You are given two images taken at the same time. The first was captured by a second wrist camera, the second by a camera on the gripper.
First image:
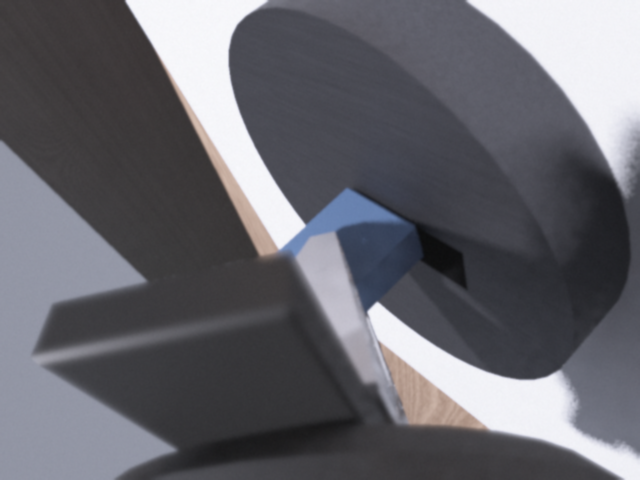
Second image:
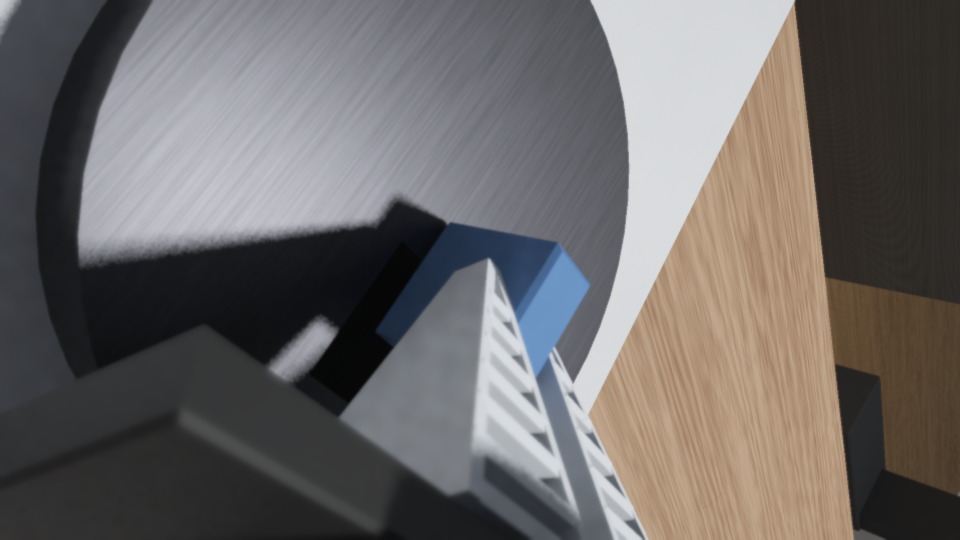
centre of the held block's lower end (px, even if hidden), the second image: (428, 292)
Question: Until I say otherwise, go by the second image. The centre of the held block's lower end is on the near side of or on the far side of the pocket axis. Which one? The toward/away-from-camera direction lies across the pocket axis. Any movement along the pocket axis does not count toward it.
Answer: far side
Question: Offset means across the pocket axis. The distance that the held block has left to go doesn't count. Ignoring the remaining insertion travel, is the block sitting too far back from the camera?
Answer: Yes.
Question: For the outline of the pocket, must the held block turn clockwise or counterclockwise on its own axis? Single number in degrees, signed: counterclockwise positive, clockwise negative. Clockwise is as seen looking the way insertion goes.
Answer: 0.0
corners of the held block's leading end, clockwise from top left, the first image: (352, 189), (415, 225), (422, 249), (362, 212)
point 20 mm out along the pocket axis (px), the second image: (469, 364)
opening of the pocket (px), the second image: (383, 328)
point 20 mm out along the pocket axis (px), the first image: (358, 304)
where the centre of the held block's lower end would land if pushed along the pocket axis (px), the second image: (427, 291)
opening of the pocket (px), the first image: (420, 245)
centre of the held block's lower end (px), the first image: (386, 218)
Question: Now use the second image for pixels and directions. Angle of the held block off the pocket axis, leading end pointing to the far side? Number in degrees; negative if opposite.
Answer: 2.4
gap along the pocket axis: 0 mm
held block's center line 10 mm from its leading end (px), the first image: (356, 247)
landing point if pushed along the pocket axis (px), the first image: (387, 217)
